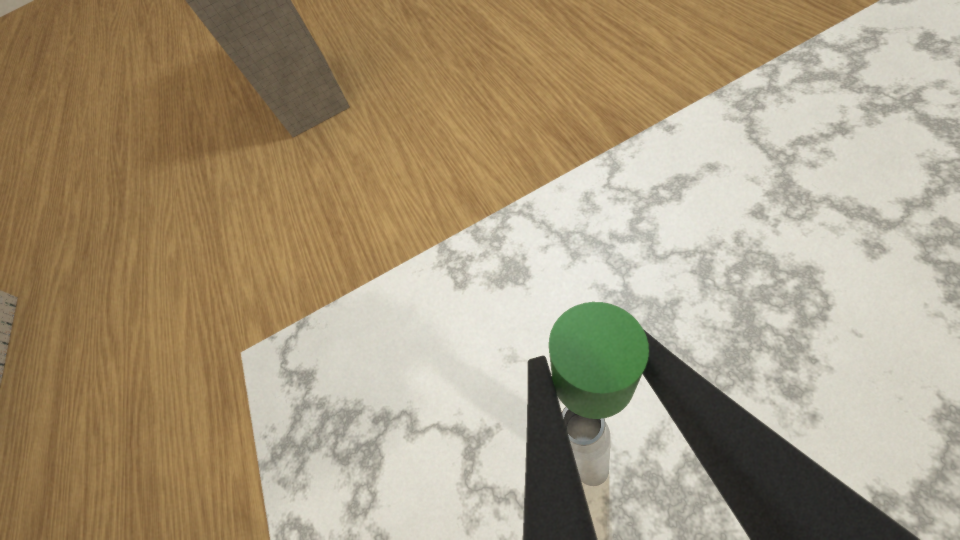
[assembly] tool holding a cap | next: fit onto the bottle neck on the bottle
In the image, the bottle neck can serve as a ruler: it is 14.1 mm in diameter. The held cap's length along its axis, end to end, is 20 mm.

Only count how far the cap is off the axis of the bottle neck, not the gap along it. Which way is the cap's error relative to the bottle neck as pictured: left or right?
Right
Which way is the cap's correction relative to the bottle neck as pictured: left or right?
Left
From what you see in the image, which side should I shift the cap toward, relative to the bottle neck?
The left
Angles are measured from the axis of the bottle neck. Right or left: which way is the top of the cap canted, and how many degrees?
Right, 4 degrees
